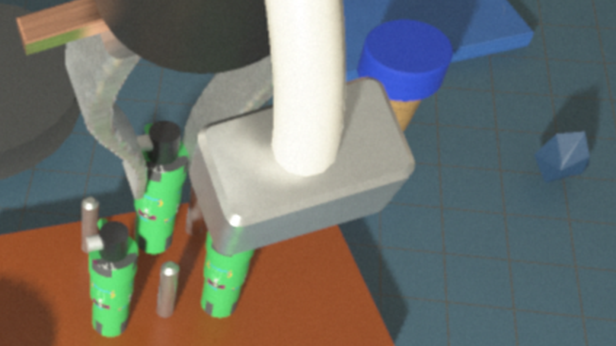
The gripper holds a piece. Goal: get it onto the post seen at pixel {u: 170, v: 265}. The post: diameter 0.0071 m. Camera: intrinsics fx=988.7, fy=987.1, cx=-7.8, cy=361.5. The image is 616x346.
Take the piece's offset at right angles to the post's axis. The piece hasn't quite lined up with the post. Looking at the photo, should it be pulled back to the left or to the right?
It should be pulled back to the right.
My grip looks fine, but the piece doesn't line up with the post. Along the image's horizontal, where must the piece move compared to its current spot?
To the right of it.
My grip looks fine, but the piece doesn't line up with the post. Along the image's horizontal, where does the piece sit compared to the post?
To the left of it.
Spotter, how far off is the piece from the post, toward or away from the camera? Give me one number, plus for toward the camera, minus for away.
-10 mm
